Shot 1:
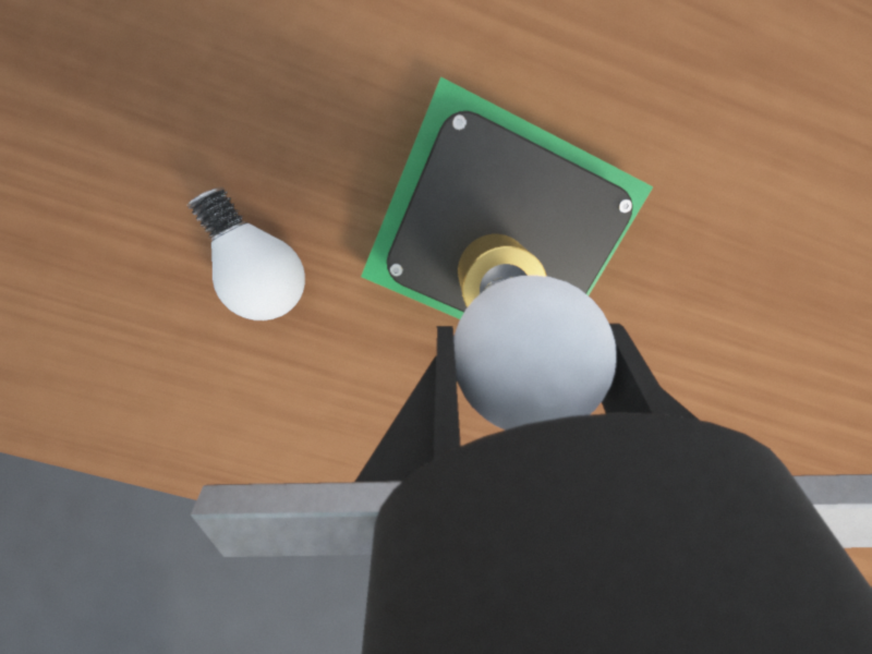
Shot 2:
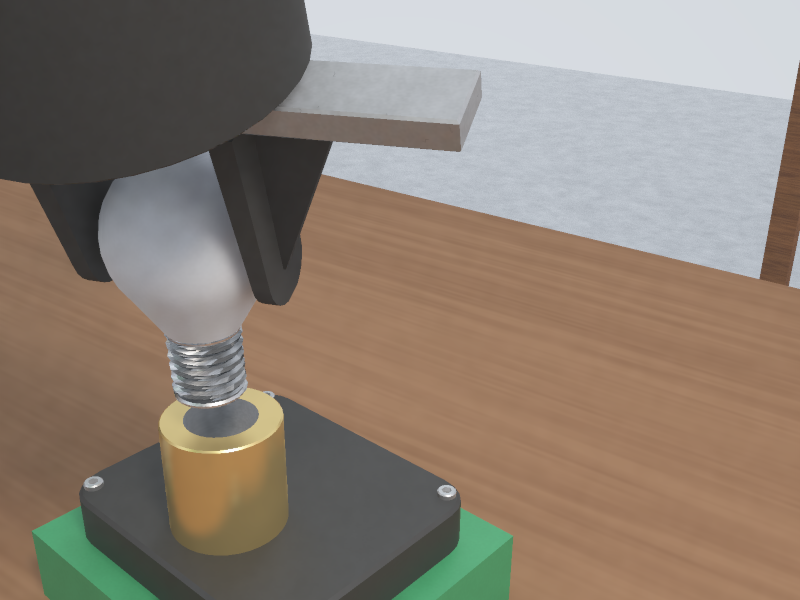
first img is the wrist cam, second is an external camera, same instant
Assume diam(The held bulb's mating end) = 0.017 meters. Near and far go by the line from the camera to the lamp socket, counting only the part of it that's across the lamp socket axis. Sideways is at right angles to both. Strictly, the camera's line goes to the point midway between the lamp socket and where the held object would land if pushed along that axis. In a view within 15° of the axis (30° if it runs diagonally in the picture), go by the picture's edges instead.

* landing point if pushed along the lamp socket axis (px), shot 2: (213, 419)
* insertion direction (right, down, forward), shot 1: [-0.01, -0.35, 0.94]
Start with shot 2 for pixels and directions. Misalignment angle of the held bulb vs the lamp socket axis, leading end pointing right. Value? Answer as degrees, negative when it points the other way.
1.3
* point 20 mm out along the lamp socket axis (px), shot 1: (516, 307)
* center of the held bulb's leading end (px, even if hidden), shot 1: (505, 300)
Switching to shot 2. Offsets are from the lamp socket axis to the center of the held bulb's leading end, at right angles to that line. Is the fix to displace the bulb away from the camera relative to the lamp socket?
Yes
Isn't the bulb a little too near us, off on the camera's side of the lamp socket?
Yes
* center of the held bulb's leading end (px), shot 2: (210, 390)
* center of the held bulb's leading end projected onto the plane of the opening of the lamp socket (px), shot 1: (501, 294)
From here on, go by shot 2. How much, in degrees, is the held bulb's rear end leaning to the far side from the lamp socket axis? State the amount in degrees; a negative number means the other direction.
-1.8
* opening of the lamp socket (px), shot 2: (221, 416)
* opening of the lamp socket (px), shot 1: (505, 289)
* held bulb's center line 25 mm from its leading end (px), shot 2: (198, 291)
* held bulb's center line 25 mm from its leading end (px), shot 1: (520, 331)
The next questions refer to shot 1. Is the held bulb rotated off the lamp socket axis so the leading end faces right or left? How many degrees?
1.4° right
